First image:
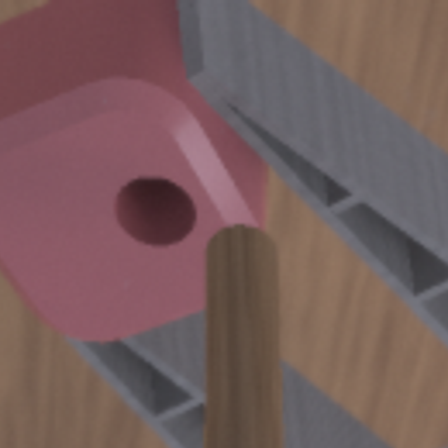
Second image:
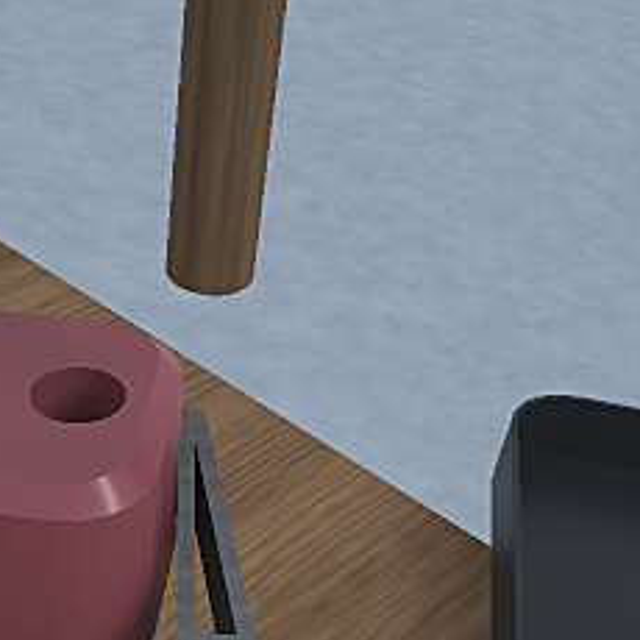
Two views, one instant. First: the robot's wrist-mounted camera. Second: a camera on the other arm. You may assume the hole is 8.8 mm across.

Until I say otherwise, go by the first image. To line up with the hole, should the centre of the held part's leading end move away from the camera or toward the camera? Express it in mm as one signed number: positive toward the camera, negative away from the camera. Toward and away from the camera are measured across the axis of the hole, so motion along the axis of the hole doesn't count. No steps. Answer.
-6
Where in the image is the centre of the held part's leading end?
(241, 255)
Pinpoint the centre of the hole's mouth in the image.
(155, 212)
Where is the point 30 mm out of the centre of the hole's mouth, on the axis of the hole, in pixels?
(135, 403)
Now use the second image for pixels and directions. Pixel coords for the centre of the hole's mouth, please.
(77, 394)
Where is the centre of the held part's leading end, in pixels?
(209, 271)
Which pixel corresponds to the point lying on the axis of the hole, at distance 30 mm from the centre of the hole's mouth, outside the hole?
(71, 68)
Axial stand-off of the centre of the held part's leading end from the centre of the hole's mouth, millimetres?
14 mm
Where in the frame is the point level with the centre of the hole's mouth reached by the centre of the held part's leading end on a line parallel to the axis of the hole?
(202, 405)
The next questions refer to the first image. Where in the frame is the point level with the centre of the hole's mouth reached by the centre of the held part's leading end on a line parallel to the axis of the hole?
(246, 172)
